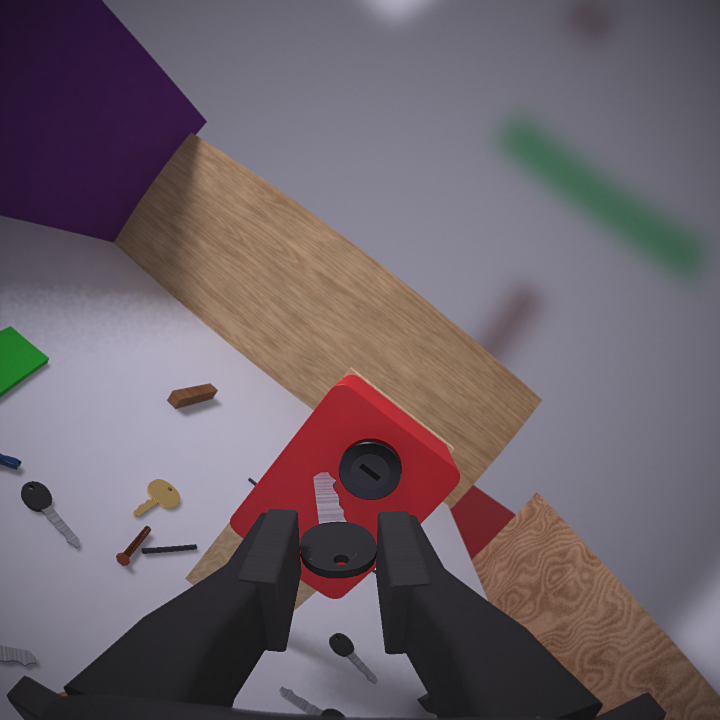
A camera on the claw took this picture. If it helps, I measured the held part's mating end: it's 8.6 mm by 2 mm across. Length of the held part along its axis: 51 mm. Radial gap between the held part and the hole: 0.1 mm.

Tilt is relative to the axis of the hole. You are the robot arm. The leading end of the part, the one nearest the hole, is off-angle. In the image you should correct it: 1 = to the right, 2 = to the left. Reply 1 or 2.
1
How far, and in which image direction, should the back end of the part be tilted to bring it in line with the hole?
17° to the left
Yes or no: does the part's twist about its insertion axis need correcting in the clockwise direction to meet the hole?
Yes
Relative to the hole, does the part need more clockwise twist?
Yes.
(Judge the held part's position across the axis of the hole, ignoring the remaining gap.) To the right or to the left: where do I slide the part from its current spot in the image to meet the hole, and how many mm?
To the right, 15.7 mm
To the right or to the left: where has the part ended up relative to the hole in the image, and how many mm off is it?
To the left, 15.7 mm
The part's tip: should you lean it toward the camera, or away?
away
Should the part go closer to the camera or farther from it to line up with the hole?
Closer
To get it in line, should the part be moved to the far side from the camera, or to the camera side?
To the camera side, 5.1 mm.
